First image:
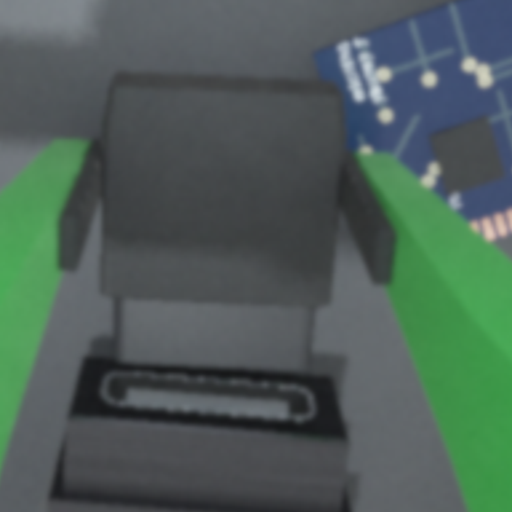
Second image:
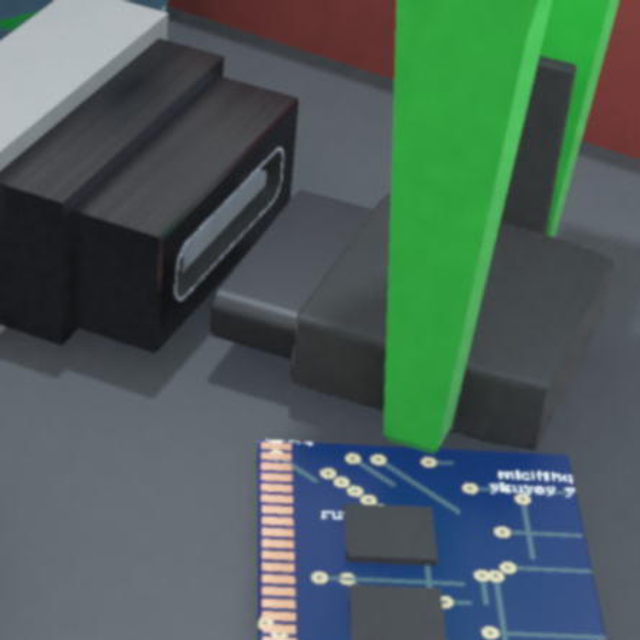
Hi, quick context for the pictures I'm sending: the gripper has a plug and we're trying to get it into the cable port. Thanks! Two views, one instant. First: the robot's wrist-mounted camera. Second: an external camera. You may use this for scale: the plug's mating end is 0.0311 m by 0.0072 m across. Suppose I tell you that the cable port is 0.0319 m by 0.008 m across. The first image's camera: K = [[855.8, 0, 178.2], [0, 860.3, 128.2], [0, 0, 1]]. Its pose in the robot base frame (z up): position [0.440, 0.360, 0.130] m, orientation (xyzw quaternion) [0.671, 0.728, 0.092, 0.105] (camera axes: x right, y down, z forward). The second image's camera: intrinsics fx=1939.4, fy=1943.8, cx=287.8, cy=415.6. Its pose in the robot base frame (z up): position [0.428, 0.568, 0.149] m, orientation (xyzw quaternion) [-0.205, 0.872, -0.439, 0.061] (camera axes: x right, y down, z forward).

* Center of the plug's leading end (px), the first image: (211, 355)
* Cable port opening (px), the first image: (208, 395)
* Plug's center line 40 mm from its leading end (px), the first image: (224, 110)
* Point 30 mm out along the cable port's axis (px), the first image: (225, 213)
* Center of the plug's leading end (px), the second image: (257, 260)
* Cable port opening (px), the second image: (231, 221)
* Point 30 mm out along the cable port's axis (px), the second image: (442, 286)
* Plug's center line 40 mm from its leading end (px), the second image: (545, 342)
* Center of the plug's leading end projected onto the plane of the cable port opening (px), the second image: (229, 251)
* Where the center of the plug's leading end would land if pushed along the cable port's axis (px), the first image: (209, 378)
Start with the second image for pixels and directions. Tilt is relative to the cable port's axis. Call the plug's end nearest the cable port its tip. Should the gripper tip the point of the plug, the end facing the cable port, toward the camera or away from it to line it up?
Away from it
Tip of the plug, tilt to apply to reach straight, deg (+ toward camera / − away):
-2°
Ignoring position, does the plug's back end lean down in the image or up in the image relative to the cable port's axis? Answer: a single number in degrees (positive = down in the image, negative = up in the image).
-1
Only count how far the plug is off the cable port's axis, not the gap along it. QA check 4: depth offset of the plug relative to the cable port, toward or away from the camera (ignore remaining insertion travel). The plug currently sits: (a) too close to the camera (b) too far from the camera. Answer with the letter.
b
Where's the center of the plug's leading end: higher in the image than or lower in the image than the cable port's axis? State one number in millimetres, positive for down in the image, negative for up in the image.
3.9
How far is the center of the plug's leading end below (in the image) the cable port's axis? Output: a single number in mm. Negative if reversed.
3.9
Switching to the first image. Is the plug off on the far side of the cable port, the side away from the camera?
Yes
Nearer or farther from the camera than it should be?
farther
